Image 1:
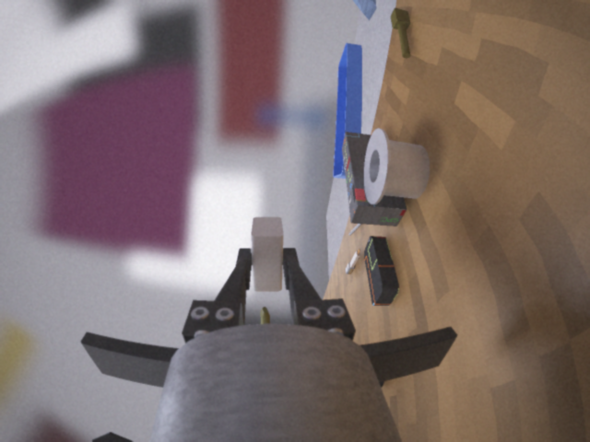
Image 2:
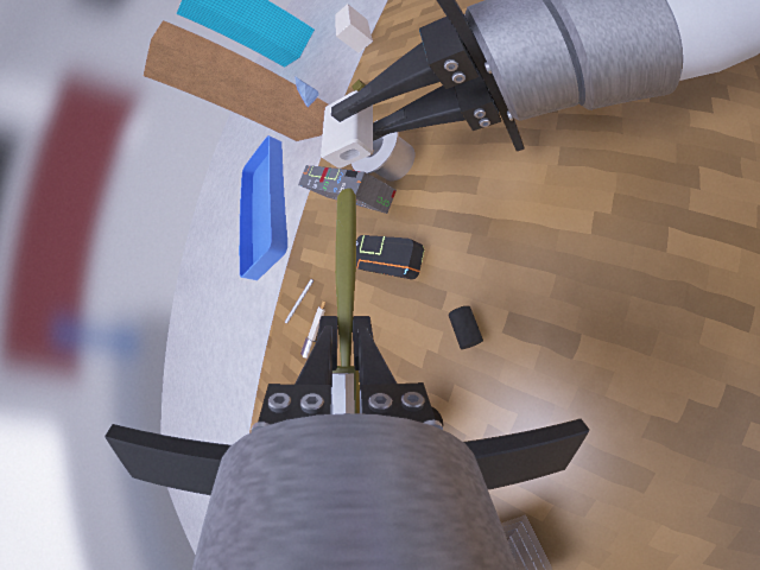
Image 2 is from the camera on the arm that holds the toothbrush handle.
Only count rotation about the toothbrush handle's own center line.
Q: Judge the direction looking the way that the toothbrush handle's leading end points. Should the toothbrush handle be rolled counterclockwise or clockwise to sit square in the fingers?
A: clockwise
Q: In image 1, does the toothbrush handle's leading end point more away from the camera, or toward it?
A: toward
